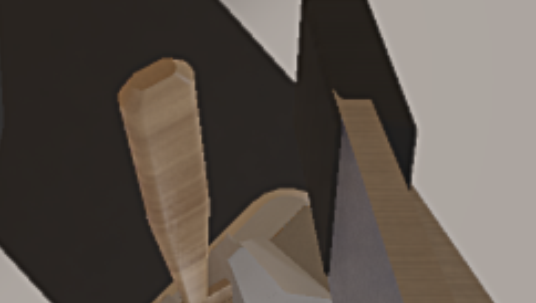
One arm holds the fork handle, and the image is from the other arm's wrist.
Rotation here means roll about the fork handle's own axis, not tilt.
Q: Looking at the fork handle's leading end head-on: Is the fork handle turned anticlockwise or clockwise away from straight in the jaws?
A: clockwise
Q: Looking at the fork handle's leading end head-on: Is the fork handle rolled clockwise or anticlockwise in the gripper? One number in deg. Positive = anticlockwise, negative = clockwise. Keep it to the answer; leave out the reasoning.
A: -16.0
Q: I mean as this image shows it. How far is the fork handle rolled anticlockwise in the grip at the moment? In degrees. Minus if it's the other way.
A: -16.0
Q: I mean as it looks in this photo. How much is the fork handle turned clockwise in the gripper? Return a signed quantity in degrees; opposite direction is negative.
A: +16.0
